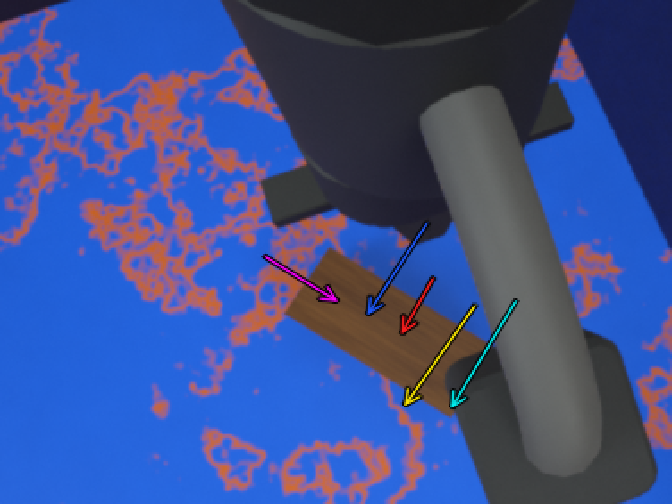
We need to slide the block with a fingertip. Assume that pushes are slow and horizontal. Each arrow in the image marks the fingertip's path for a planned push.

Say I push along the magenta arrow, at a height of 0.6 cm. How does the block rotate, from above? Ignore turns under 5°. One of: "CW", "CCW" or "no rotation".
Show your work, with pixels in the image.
The push goes from (264, 256) to (335, 300).
In the image, it goes mostly right.
The center of mass is at (390, 333).
The push's line passes through the center of mass.
Pushing right, through the center of mass, slides it with almost no turn.
Answer: no rotation
